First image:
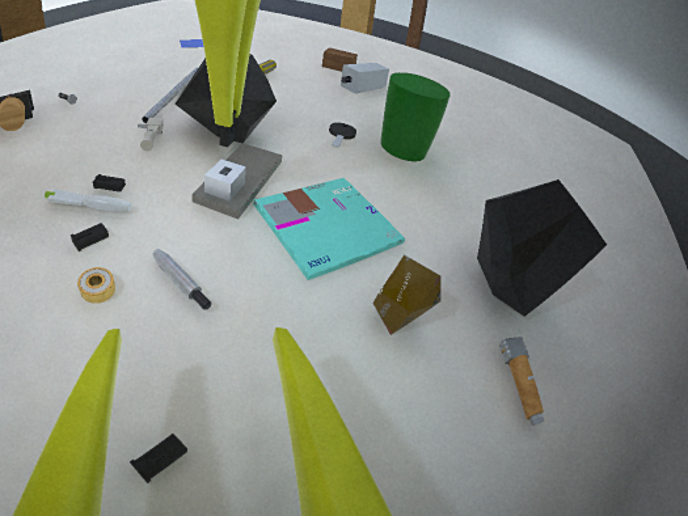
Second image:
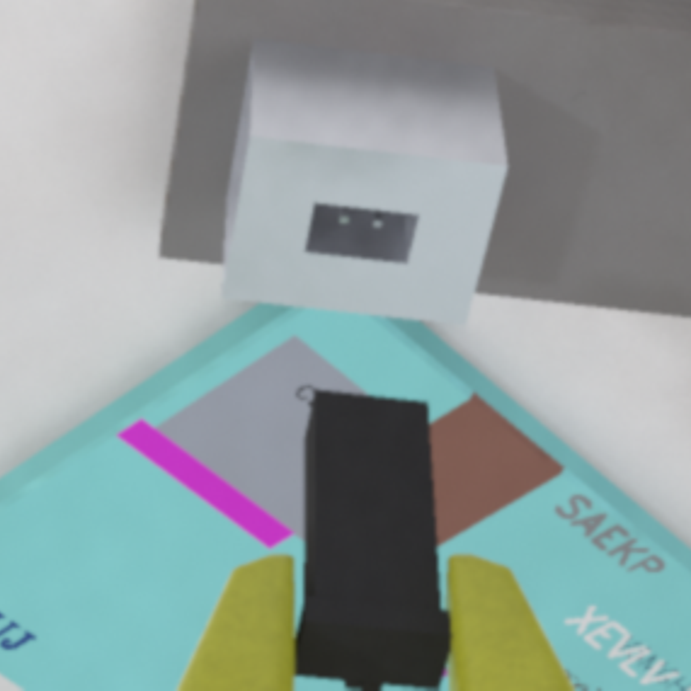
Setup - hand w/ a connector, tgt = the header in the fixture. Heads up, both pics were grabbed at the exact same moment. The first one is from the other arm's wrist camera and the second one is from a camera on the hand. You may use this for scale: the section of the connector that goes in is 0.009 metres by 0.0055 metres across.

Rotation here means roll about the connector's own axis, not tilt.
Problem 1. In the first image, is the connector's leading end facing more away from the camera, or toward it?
Away
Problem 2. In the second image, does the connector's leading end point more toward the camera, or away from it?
Away
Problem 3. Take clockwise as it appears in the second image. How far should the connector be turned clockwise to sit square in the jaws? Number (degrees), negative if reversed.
-9
